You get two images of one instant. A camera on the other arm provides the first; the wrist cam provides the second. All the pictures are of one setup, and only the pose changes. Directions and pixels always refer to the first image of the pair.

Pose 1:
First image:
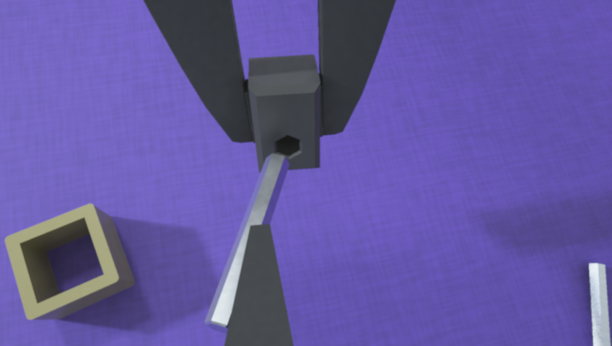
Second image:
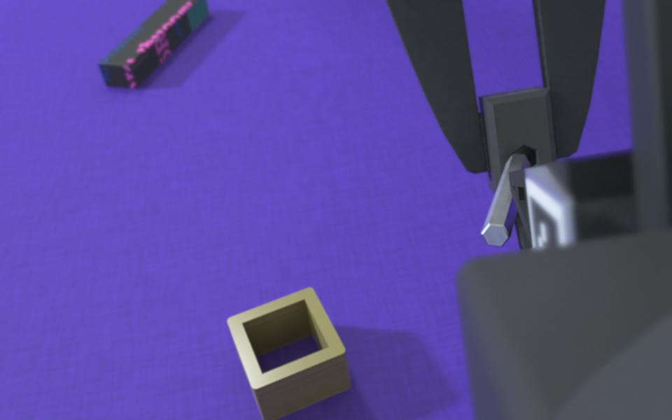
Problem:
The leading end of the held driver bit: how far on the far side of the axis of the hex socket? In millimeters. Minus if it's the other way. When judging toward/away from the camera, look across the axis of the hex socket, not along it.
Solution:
-0.2
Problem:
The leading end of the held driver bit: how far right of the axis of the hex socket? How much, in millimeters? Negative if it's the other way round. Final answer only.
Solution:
-2.8
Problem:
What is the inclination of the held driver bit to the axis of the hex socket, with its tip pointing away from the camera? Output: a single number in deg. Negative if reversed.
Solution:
-10.1
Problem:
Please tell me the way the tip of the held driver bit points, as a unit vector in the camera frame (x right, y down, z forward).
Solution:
[0.23, -0.78, 0.59]
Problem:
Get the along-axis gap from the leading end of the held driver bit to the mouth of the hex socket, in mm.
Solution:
5.0 mm

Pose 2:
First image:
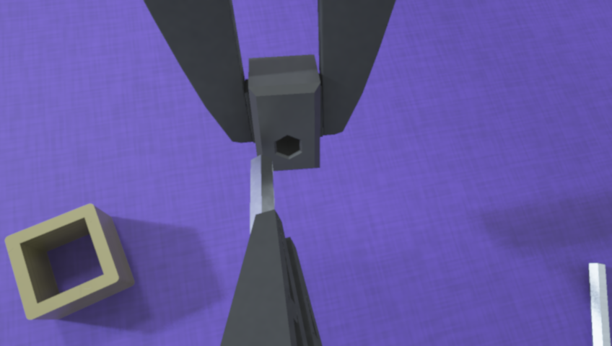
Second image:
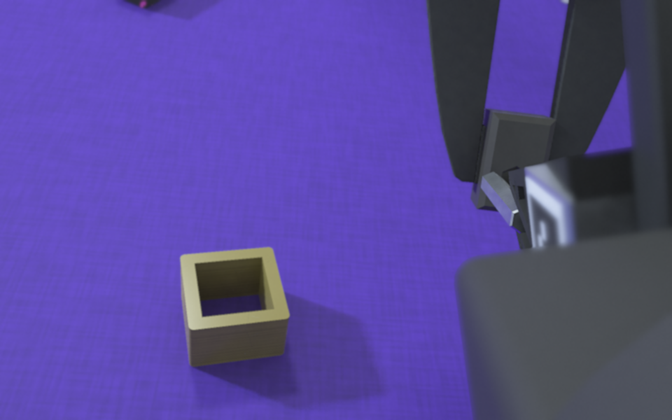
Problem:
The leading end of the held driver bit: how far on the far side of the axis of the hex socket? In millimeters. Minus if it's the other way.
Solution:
0.7
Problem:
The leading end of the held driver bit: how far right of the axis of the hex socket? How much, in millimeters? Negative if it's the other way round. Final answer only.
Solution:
-7.0
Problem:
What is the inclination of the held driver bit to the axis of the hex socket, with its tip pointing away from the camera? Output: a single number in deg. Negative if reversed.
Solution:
0.0
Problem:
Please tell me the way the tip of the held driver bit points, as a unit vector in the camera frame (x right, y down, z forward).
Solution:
[-0.09, -0.67, 0.73]
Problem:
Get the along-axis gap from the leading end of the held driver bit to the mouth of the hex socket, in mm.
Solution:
4.9 mm

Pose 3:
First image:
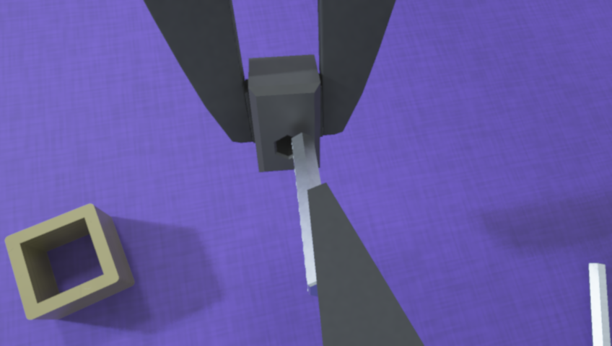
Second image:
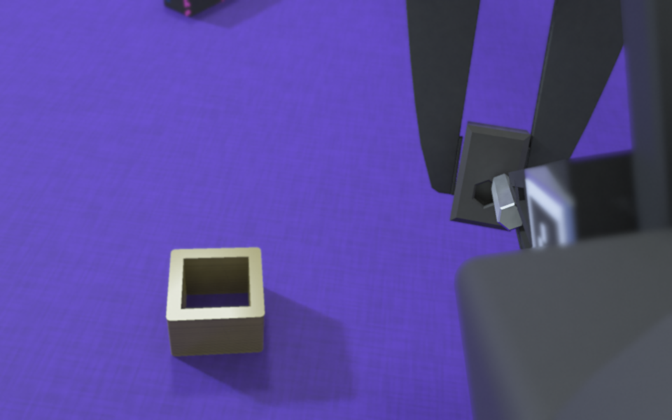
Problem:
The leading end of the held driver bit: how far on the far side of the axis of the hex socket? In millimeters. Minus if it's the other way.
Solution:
-3.6
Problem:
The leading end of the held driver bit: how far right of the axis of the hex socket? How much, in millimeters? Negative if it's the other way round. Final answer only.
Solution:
3.8
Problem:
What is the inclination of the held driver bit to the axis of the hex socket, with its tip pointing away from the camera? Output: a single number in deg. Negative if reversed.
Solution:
0.5
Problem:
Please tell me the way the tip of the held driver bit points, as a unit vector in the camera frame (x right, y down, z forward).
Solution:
[-0.09, -0.67, 0.74]
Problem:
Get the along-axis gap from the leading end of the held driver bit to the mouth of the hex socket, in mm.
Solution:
2.6 mm

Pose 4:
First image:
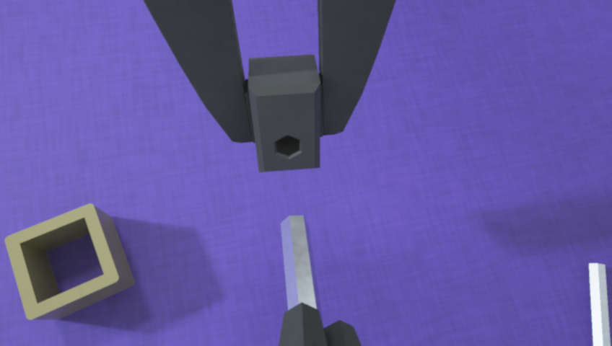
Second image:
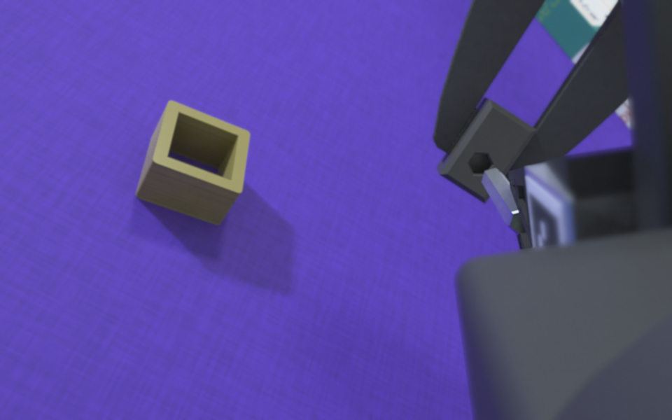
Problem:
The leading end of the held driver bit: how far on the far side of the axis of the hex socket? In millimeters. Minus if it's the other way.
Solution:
0.0
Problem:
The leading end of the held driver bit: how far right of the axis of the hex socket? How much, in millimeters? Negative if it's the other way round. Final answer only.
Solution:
-0.1
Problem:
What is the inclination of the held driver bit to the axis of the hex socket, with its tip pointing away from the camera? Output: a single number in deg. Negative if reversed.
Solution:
-2.2
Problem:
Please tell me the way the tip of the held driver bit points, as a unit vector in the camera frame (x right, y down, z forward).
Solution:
[-0.11, -0.70, 0.71]
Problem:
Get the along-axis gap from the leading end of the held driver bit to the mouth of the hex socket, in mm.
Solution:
25.8 mm

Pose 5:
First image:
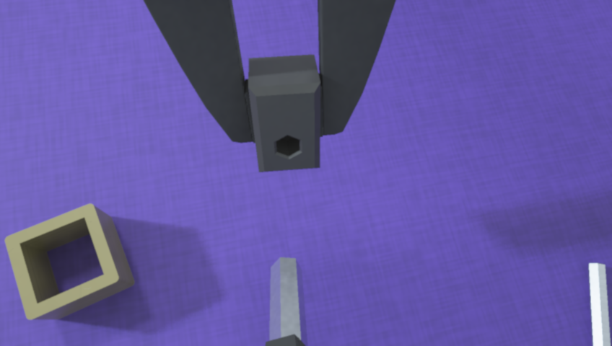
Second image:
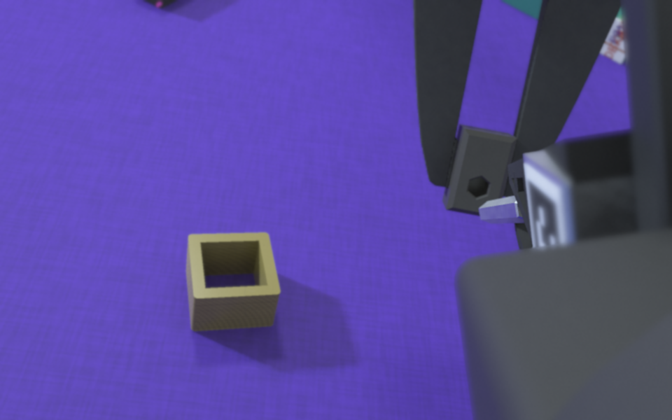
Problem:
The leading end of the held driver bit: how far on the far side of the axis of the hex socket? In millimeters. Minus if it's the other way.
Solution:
0.0
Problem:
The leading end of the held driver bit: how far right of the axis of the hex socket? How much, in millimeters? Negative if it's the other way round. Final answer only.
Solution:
-2.6
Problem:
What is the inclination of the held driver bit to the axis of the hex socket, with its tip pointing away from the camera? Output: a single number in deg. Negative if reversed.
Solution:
14.5
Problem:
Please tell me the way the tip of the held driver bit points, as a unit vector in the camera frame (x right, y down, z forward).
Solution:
[-0.06, -0.47, 0.88]
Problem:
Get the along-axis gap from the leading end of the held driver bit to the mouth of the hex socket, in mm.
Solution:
37.2 mm
